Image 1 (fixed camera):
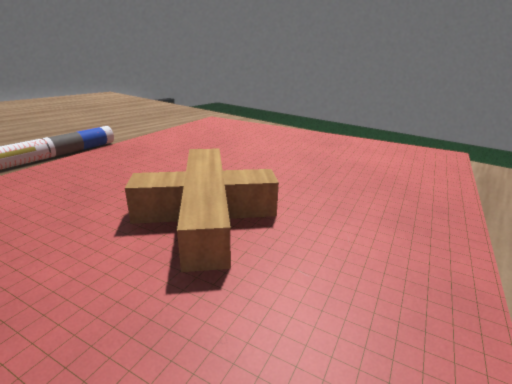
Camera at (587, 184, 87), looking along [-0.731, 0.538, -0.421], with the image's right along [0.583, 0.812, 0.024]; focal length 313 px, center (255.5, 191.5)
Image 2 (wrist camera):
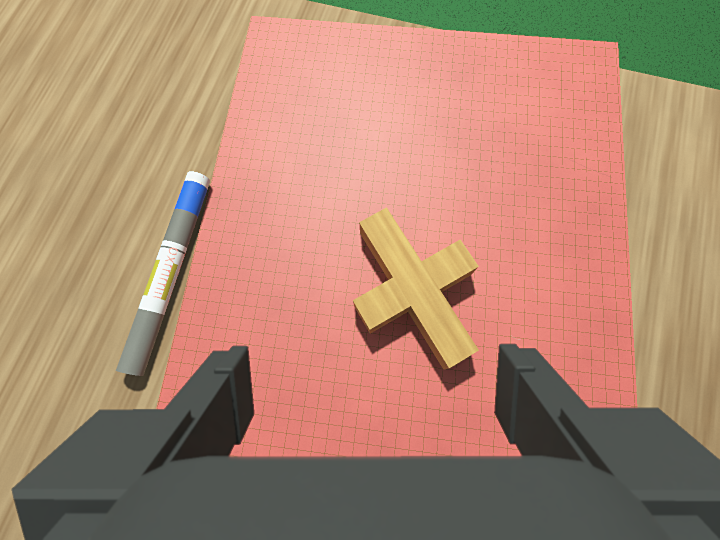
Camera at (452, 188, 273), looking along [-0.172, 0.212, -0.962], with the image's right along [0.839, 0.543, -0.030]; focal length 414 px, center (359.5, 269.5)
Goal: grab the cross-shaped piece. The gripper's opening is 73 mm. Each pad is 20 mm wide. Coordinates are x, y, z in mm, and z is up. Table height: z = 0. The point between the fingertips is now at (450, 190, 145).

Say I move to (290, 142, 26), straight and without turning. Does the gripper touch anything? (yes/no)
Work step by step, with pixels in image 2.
Path of the gripper's tip: (373, 379) to (111, 304)
Height above the table: 145 mm to 26 mm
Nothing is in the way.
Answer: no

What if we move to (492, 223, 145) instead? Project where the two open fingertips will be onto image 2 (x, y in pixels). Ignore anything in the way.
(426, 363) and (673, 362)

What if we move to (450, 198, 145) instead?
(265, 357) and (506, 355)

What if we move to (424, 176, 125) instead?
(183, 372) and (391, 371)

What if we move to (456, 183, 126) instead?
(267, 407) and (484, 407)
